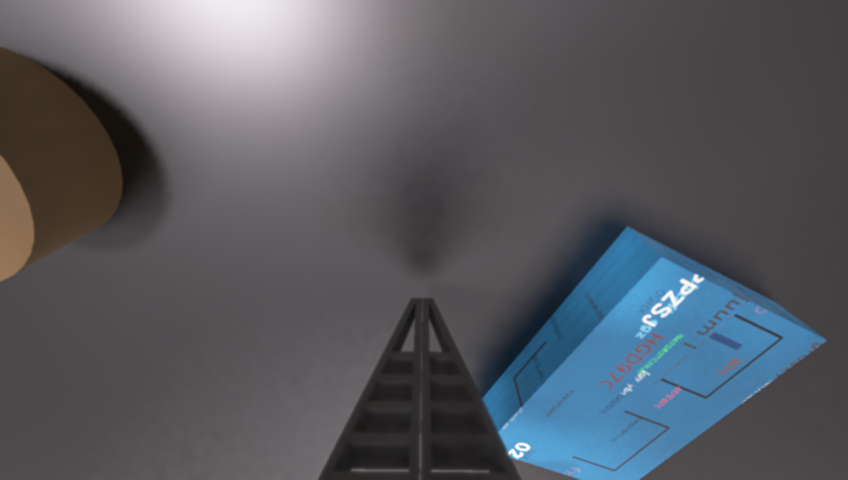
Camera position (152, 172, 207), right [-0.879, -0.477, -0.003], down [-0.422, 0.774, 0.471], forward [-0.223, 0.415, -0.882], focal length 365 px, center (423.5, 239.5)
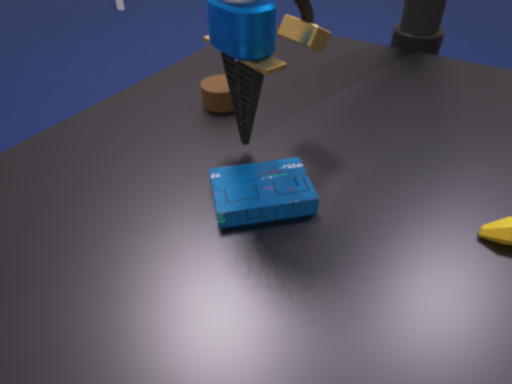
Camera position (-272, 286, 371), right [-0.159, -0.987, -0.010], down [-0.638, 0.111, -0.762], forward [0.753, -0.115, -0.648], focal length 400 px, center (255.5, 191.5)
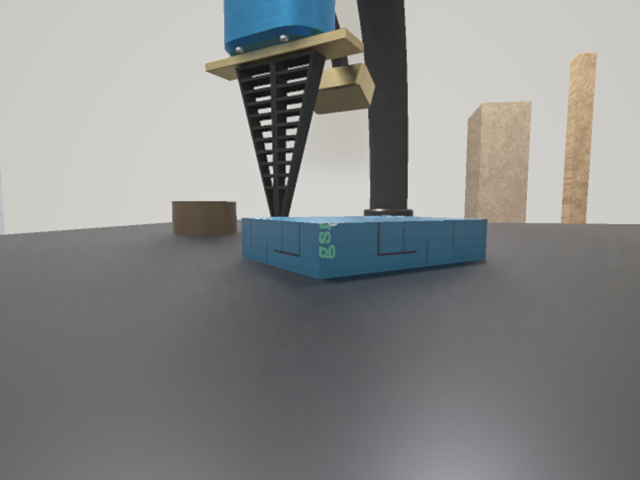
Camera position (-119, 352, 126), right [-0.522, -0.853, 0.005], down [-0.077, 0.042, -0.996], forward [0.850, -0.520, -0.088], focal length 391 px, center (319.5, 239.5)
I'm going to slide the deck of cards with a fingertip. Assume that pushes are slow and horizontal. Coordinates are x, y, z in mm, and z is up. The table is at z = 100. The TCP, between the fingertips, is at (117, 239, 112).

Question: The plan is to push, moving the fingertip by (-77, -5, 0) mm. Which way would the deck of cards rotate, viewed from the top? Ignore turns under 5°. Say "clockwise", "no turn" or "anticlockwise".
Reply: no turn
